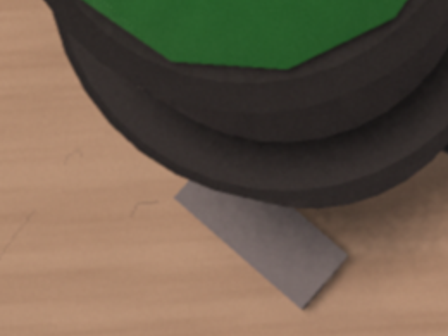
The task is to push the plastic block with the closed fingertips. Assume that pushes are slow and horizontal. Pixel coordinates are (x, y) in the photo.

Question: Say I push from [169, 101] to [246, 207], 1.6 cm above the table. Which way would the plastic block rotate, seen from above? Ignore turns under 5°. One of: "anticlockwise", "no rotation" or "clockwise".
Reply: no rotation
